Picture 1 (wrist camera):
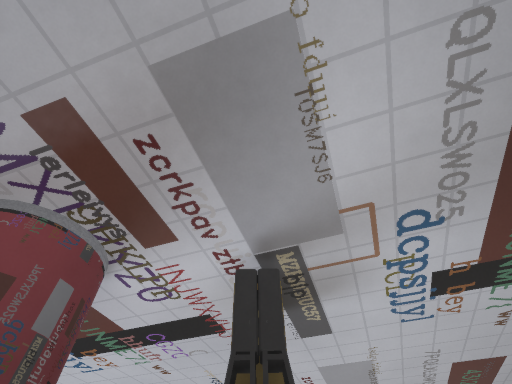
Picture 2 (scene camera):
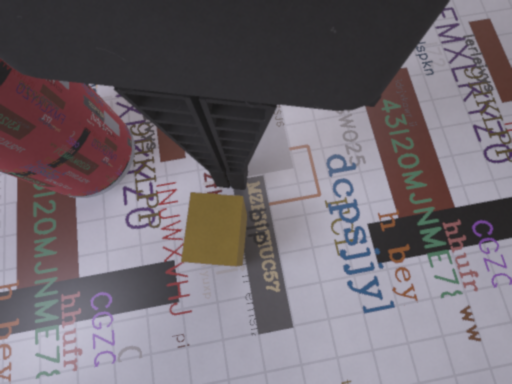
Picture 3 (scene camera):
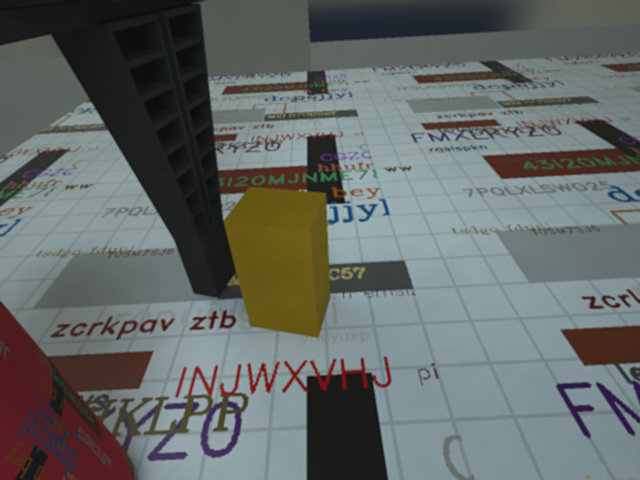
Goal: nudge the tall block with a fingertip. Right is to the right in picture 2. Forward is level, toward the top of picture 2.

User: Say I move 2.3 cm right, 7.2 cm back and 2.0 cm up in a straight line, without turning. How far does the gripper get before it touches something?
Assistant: About 1.6 cm
